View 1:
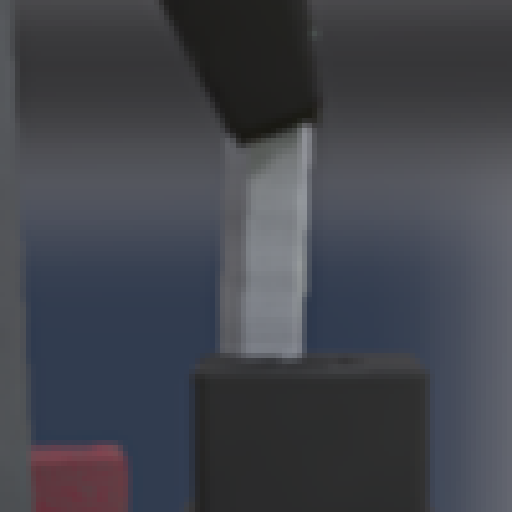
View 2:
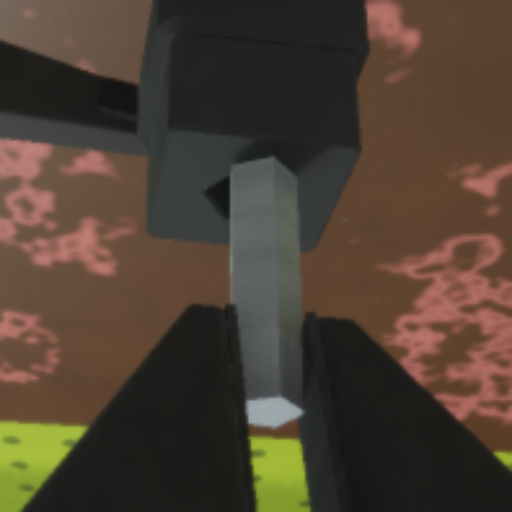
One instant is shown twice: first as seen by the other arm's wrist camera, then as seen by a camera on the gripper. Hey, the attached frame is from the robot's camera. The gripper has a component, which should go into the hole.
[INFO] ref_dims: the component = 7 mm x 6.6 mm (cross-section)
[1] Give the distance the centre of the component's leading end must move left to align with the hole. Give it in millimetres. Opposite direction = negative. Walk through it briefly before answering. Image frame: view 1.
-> Tip at (262, 354), hole at (309, 361)
Gap along the axis ≈ 0.6 mm
Pushed straight in, it lands at (262, 361)
Its miss has a component of 46.6 px left
Scale that way ≈ 12.01 px/mm
Offset = 46.6 / 12.01 = 3.9 mm
Answer: -3.9

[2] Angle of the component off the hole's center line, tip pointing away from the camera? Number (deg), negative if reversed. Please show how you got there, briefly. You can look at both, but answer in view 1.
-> If it were straight, the component would be seen about 86° from end-on
It's seen about 87° from end-on
Its tail end leans 87 - 86 = 1° away from the camera, so its tip points towards the camera
Answer: -1

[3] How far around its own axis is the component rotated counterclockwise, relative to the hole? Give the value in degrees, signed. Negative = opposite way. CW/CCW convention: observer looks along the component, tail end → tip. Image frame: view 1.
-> -26

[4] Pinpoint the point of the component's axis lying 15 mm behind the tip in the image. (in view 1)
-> (268, 169)

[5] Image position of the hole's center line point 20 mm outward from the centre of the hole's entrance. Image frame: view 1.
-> (308, 112)

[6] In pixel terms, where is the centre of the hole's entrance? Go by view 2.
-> (246, 196)

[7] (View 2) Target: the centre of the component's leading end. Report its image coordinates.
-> (260, 177)

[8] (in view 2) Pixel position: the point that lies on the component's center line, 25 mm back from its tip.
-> (265, 403)

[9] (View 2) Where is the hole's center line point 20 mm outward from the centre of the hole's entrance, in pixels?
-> (248, 363)

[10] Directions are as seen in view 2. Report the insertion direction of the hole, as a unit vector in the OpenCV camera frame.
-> [0.06, -0.89, 0.46]

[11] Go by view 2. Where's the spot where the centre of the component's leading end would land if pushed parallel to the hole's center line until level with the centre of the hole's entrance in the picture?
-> (259, 173)
